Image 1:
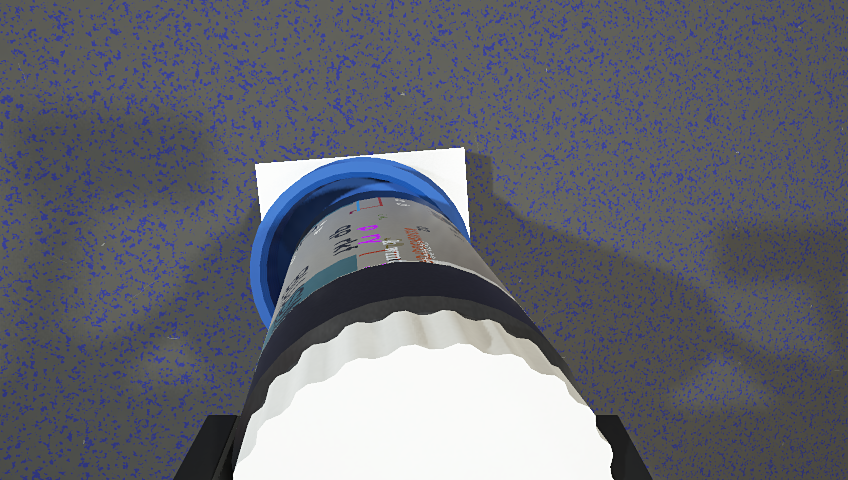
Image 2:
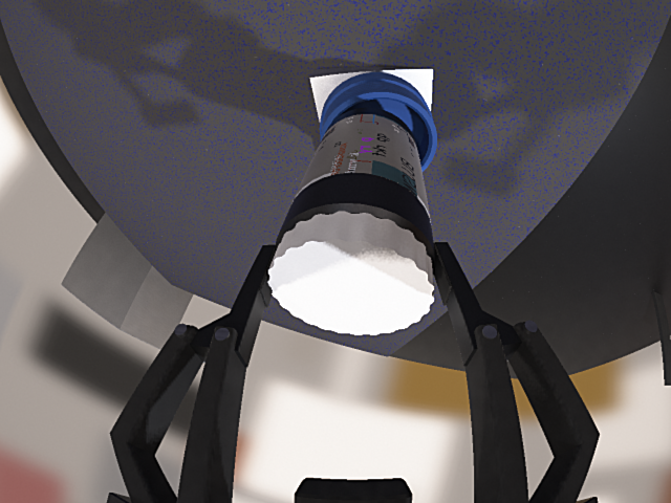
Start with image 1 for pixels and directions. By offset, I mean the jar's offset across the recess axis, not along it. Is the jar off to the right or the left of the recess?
It's off to the right.
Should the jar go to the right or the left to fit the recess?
It should go to the left.
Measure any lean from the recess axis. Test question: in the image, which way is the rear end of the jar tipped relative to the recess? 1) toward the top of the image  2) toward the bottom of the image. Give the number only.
2
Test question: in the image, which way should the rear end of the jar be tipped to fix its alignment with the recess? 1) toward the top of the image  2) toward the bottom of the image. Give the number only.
1
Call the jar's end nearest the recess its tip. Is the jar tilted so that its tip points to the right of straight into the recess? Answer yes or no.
no
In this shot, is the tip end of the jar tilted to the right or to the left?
It's tilted to the left.
